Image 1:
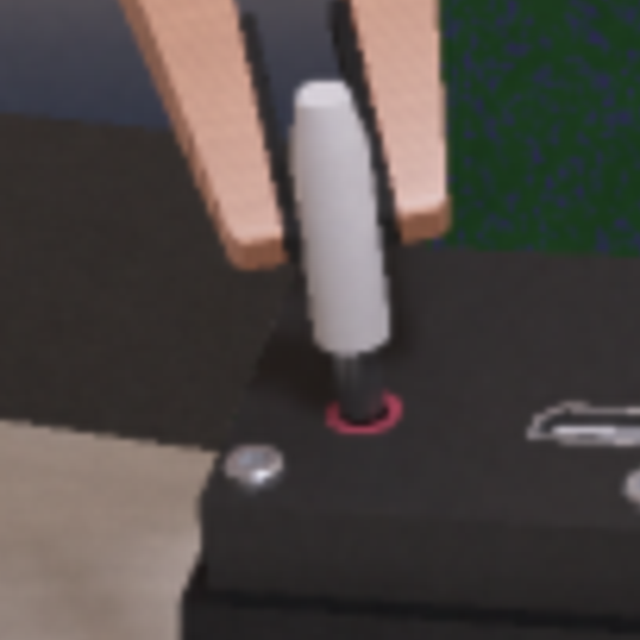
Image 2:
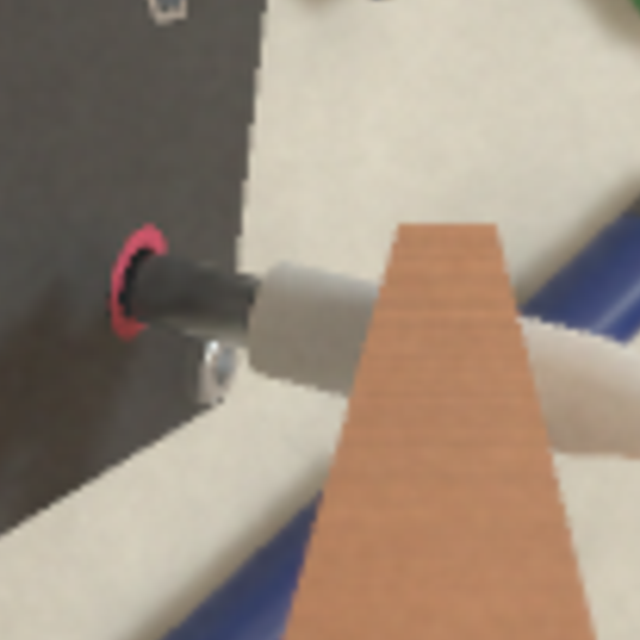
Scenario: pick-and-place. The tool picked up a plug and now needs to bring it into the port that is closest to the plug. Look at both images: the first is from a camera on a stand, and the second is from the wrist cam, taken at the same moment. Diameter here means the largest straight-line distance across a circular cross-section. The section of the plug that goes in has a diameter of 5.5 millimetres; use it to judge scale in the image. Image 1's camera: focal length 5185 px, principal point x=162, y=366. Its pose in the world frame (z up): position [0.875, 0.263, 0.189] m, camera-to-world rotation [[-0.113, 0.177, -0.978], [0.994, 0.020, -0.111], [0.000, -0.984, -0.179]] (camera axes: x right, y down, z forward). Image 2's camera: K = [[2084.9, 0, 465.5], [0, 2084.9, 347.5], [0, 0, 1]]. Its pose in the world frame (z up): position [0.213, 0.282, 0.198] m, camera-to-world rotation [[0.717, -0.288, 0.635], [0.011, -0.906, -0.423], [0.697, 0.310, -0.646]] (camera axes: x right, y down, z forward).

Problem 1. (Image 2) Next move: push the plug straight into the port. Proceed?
Yes. It's lined up and straight, so slide it straight in.
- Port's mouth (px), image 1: x=363, y=412
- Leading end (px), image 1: x=362, y=411
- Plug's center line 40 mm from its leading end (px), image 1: x=325, y=114
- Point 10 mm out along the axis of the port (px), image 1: x=354, y=340
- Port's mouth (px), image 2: x=138, y=282
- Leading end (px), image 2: x=140, y=285
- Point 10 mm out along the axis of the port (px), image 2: x=258, y=312
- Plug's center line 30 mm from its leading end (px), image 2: x=514, y=378
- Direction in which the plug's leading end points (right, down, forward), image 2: [-0.93, -0.23, 0.29]
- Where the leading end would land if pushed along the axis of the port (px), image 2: x=138, y=284
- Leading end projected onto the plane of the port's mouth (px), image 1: x=362, y=412
